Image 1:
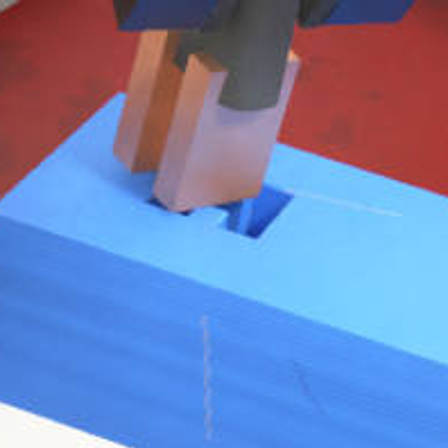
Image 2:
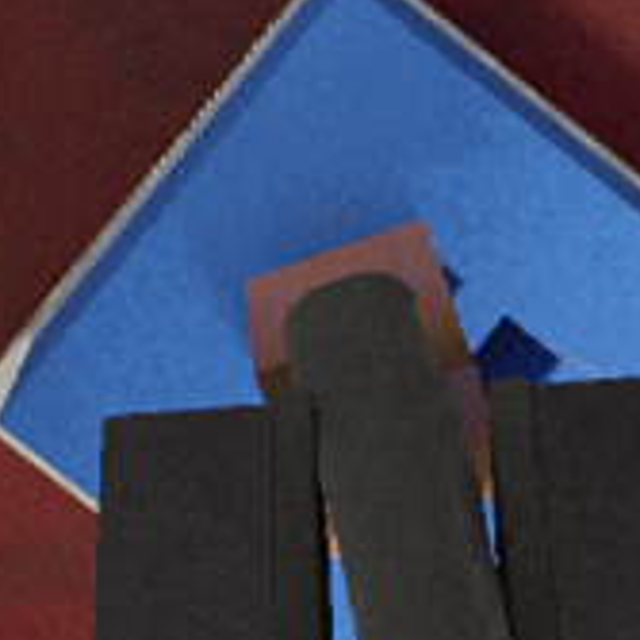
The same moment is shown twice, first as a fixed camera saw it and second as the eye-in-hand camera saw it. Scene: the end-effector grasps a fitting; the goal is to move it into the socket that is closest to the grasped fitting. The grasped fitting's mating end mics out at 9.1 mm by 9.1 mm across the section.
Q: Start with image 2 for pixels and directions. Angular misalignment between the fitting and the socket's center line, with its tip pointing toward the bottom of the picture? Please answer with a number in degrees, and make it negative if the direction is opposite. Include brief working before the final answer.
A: Tip at [364, 333]
30 mm back along its center line: [423, 587]
If it were straight, that would be at [379, 509]
The difference has a component of 80.0 px toward the bottom of the picture
At about 26.48 px/mm, that's 80.0 / 26.48 = 3.0 mm
Its rear end leans asin(3.0 / 30) = 6° that way, so its tip points toward the top of the picture
Final answer: -6

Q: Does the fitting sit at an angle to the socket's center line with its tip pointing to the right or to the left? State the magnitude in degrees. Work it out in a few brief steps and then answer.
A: Tip at [364, 333]
30 mm back along its center line: [423, 587]
If it were straight, that would be at [379, 509]
The difference has a component of 43.9 px to the right
At about 26.67 px/mm, that's 43.9 / 26.67 = 1.6 mm
Its rear end leans asin(1.6 / 30) = 3° that way, so its tip points to the left
Final answer: left, 3°

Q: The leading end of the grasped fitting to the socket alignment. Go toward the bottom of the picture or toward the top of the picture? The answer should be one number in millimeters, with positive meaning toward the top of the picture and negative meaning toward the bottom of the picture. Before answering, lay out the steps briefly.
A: Tip at [364, 333], socket at [421, 376]
Gap along the axis ≈ 0.7 mm
Pushed straight in, it lands at [364, 329]
Its miss has a component of 46.8 px toward the top of the picture
Scale that way ≈ 20.51 px/mm
Offset = 46.8 / 20.51 = 2.3 mm
Final answer: -2.3

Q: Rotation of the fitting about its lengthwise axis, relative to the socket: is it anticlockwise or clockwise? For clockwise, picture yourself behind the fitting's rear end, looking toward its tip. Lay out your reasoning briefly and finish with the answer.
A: Across its tip, its midline runs from [279, 363] to [448, 302]
Matched to the socket, that would run from [308, 401] to [420, 264]
So it's rolled about 32° clockwise
Final answer: clockwise

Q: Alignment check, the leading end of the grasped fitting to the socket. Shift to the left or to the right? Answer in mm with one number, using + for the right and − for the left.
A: +2.8

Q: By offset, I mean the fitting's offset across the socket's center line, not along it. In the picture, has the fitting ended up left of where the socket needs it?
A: Yes

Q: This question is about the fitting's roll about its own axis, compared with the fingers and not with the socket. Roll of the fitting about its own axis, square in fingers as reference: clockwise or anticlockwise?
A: anticlockwise
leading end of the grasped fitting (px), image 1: [184, 176]
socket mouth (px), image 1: [222, 197]
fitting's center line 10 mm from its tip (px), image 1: [213, 74]
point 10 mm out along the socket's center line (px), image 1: [242, 89]
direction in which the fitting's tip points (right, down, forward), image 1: [-0.24, 0.73, 0.64]
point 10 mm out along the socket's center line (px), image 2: [429, 428]
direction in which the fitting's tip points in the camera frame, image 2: [-0.10, -0.15, 0.98]
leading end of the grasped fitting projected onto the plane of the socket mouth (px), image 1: [182, 184]

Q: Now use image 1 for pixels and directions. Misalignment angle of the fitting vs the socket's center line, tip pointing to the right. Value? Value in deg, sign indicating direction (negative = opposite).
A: -5

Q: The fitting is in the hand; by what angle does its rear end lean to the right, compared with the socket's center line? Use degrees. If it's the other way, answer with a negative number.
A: +5
